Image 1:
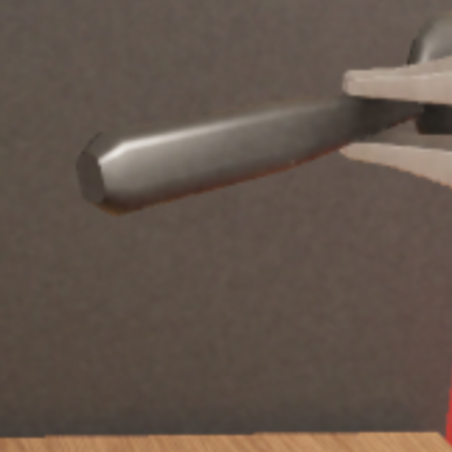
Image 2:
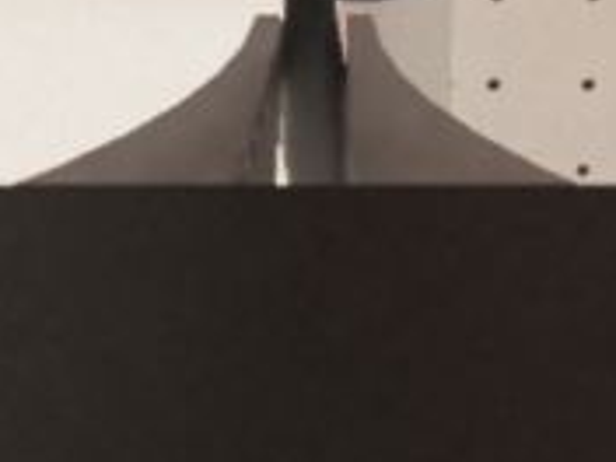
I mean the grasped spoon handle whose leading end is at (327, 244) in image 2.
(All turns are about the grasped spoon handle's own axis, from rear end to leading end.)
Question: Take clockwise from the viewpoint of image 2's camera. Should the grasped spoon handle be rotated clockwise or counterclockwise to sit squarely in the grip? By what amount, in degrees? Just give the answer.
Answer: counterclockwise, 19°
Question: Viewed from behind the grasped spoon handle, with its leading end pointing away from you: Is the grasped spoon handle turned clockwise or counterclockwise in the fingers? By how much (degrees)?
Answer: clockwise, 19°
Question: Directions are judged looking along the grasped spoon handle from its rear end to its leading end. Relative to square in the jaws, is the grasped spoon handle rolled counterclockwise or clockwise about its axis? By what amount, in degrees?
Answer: clockwise, 19°
